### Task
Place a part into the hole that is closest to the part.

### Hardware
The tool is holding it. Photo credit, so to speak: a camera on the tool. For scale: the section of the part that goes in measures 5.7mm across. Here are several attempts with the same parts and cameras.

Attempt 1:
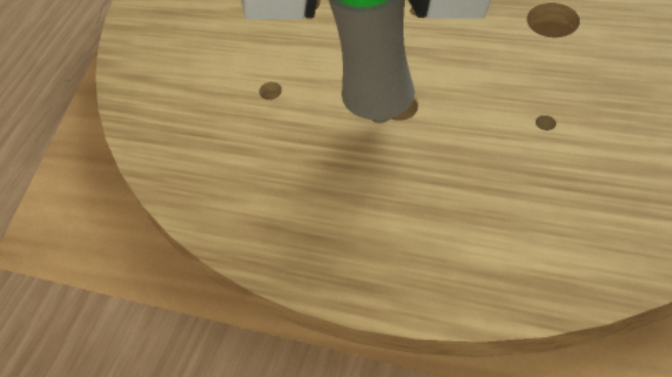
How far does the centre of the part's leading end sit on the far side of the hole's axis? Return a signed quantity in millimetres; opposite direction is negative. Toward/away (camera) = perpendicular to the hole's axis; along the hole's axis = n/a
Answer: -3.7

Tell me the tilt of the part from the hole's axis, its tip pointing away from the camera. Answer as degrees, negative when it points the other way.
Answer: -3.3

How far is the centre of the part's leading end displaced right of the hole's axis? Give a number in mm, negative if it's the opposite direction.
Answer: -3.4

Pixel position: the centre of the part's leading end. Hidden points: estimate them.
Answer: (380, 115)

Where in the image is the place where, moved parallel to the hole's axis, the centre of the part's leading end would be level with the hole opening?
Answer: (381, 122)

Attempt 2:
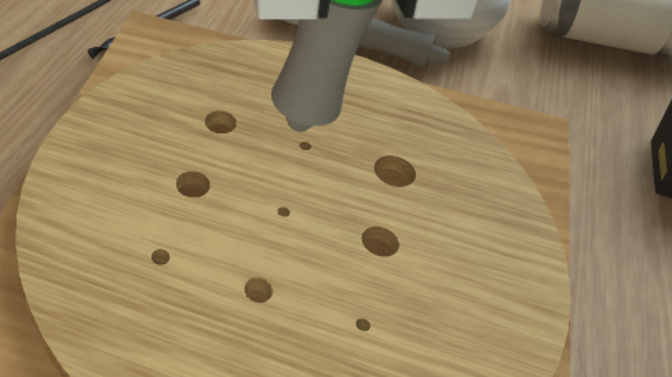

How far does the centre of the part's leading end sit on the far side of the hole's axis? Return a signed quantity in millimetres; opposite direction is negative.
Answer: -6.6

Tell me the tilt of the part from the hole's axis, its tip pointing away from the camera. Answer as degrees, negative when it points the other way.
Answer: -1.6

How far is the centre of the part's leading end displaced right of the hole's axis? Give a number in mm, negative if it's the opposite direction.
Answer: +2.1

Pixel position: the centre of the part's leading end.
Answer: (298, 124)

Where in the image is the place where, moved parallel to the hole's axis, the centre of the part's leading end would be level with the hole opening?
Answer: (263, 316)

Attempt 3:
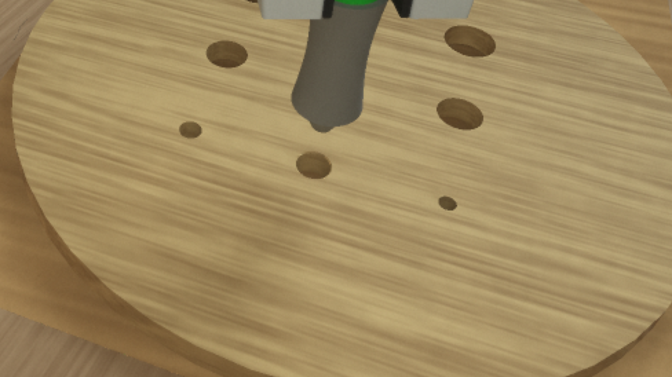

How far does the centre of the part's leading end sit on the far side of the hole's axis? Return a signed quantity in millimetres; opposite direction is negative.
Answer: 0.0

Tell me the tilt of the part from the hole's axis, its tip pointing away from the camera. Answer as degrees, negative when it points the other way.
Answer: 0.0

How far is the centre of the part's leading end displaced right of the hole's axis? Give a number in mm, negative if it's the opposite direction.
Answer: 0.0

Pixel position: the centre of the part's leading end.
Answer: (321, 125)

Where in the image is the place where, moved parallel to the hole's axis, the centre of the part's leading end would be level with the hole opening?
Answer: (313, 165)

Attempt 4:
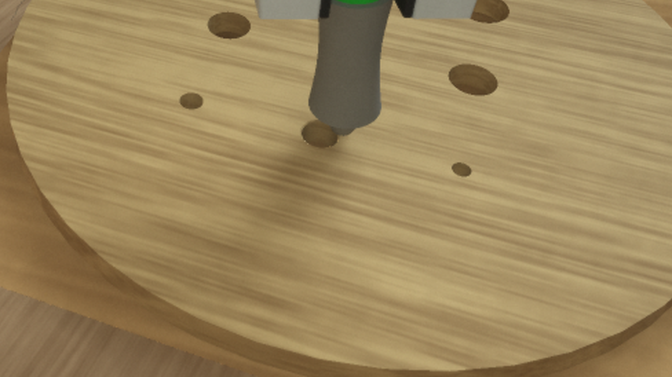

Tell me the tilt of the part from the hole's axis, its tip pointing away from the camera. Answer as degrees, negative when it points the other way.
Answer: -0.1

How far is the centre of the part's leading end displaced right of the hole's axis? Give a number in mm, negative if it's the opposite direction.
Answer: +3.7

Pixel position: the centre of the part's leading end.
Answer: (342, 128)

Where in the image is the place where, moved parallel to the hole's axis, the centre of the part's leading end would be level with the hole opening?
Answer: (341, 133)

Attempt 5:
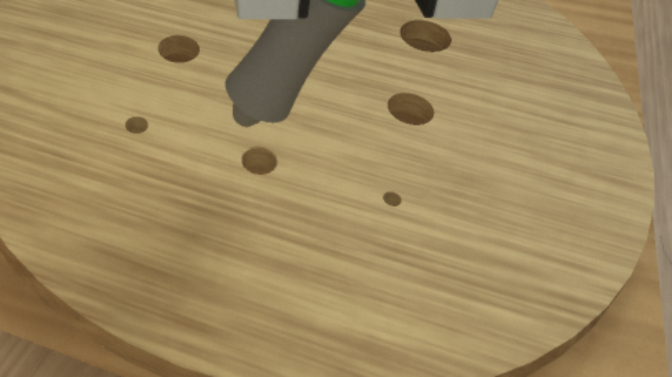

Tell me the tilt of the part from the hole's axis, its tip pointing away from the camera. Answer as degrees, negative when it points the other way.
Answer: -5.5

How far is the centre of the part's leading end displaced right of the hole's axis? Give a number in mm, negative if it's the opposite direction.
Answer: -3.9

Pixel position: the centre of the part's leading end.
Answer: (242, 119)

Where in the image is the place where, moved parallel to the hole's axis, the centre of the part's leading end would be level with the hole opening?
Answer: (237, 159)

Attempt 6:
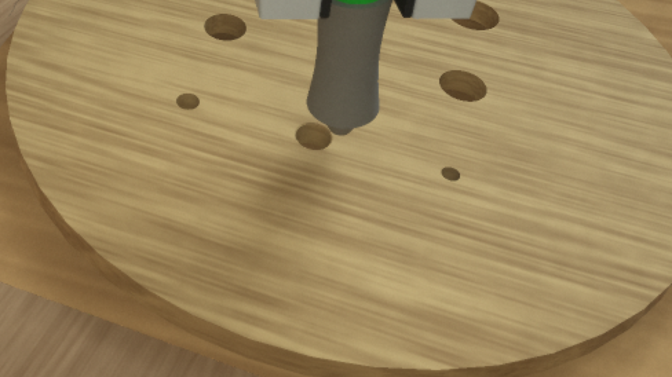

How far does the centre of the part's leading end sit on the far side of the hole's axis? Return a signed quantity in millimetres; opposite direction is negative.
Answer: -0.7

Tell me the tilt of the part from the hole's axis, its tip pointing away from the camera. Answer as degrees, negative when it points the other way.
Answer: 0.0

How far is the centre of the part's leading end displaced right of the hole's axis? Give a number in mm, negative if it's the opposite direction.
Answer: +4.3

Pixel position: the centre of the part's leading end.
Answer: (340, 128)

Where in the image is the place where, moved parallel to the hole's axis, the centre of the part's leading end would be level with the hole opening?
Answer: (336, 144)
